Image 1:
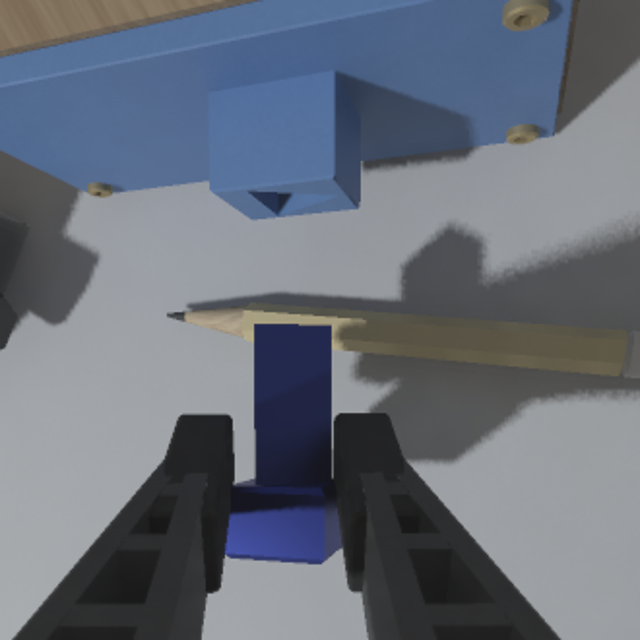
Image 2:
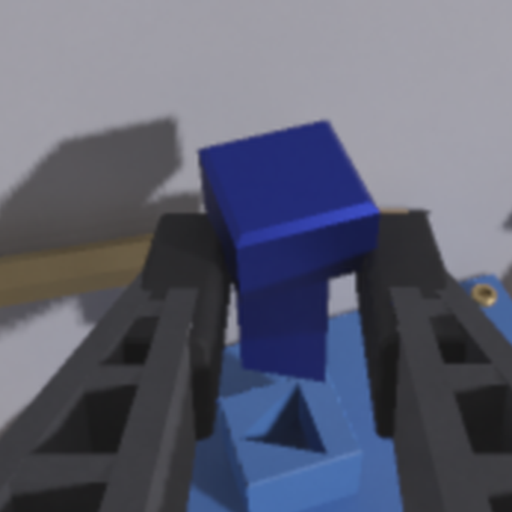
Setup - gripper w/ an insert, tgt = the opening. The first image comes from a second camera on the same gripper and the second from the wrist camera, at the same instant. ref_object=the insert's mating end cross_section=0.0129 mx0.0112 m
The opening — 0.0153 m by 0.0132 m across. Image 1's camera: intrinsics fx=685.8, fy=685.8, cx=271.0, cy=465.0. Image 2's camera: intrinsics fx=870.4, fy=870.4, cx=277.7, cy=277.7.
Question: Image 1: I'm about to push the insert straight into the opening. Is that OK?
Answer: Yes. It's lined up and straight, so slide it straight in.
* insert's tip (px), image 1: (288, 327)
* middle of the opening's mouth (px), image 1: (288, 201)
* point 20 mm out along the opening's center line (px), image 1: (289, 324)
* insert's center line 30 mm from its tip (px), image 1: (289, 504)
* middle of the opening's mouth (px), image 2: (288, 424)
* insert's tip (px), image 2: (288, 355)
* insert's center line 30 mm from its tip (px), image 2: (286, 220)
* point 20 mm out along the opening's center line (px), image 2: (287, 357)
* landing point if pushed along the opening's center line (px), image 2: (289, 424)
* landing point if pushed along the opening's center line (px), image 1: (287, 201)
